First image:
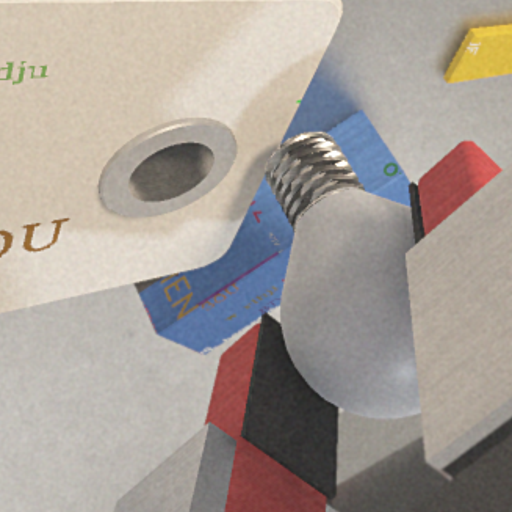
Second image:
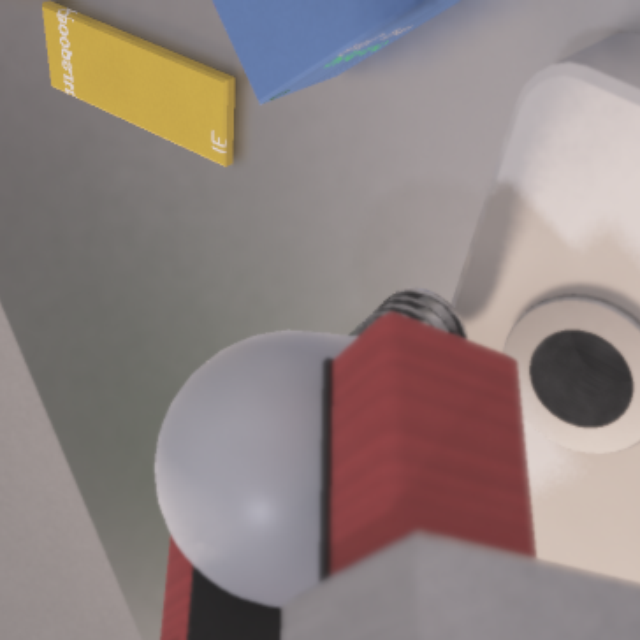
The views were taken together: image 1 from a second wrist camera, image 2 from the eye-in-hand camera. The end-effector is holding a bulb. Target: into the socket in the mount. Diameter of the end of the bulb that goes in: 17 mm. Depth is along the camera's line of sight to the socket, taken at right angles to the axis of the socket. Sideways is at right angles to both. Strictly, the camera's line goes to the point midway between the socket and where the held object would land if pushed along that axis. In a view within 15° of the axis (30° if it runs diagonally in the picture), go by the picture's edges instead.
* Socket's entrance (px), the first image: x=172, y=173
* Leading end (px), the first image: x=300, y=158
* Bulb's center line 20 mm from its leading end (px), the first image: x=340, y=230
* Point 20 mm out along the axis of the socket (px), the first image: x=213, y=254
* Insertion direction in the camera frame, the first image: [-0.49, -0.74, 0.46]
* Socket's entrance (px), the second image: x=579, y=380
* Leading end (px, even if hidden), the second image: x=425, y=330
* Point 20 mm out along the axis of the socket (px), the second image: x=523, y=442
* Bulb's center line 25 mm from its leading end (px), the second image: x=348, y=412
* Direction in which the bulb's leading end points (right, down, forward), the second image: [0.52, -0.60, 0.61]
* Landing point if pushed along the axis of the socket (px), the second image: x=437, y=320
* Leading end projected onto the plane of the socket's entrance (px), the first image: x=291, y=144
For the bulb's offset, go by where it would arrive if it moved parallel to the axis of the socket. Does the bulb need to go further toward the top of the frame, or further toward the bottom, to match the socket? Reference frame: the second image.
Further toward the bottom
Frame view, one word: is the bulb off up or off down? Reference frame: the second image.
up
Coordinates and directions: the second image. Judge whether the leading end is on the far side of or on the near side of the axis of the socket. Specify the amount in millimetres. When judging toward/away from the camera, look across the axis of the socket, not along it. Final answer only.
13 mm to the far side
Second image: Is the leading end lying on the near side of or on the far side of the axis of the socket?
Far side
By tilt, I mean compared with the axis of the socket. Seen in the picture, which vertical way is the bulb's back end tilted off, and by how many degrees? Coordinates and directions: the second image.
Down, 5.7°
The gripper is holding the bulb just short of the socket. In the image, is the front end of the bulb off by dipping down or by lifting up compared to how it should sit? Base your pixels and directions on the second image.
up
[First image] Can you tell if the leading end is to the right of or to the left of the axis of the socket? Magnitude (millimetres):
24 mm right
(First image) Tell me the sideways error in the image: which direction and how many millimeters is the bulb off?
Right, 24 mm
